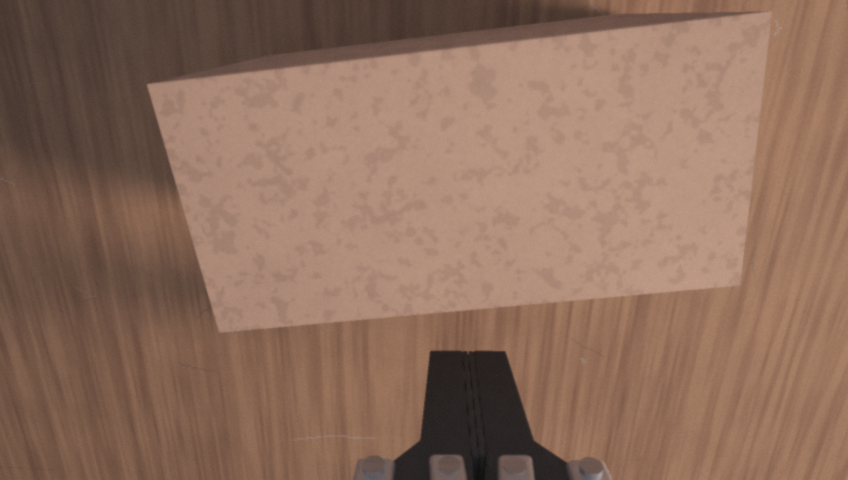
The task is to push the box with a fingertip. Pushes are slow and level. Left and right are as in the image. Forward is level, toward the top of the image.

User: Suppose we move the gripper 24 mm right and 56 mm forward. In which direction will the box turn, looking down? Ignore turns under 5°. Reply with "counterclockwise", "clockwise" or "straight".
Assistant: counterclockwise

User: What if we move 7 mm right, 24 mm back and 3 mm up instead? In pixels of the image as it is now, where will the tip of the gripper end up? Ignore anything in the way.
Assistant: (489, 450)

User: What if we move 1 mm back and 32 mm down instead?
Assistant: (461, 321)

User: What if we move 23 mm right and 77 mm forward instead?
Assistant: (576, 97)

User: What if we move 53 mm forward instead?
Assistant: (473, 198)

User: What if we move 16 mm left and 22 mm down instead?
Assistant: (414, 332)

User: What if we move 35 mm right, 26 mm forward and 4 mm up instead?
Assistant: (606, 302)
